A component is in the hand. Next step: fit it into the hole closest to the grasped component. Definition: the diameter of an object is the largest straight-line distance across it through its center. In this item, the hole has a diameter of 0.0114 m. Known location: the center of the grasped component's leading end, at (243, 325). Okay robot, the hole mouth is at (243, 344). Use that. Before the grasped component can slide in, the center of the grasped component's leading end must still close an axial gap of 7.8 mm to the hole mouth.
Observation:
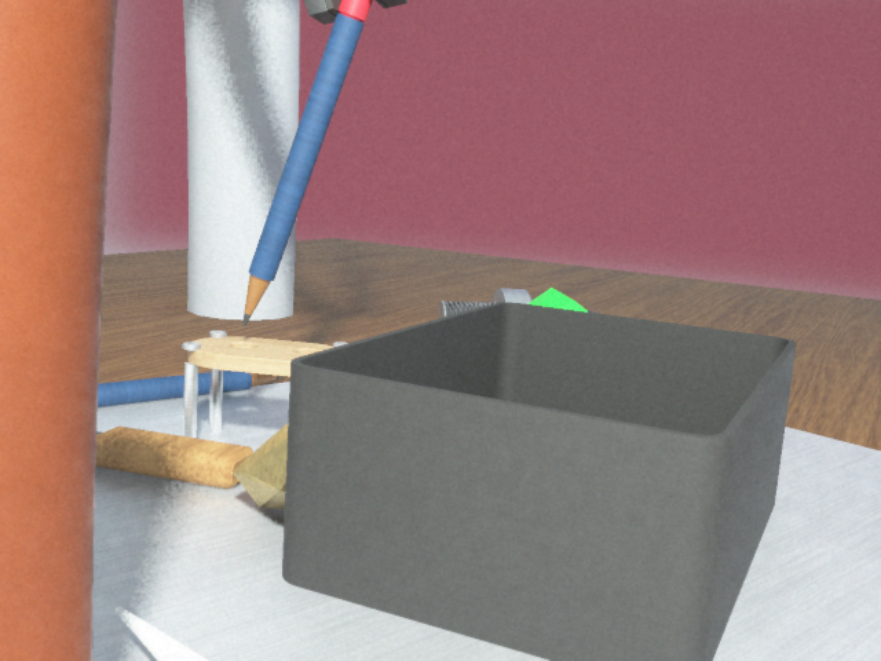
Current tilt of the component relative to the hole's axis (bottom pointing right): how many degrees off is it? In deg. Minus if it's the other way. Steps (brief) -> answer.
Bottom at (243, 325)
50 mm back along its center line: (285, 206)
If it were straight, that would be at (248, 197)
The difference has a component of 37.5 px right
At about 2.67 px/mm, that's 37.5 / 2.67 = 14.0 mm
Its tail end leans asin(14.0 / 50) = 16° that way, so its bottom points left
Final answer: -16
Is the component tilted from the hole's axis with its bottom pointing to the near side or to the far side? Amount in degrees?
6° to the far side
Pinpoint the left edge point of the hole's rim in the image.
(228, 344)
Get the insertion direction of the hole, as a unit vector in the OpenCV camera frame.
[-0.07, 0.98, 0.17]
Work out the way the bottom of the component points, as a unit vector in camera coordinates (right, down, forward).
[-0.36, 0.91, 0.21]
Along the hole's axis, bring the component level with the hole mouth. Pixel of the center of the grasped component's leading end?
(243, 345)
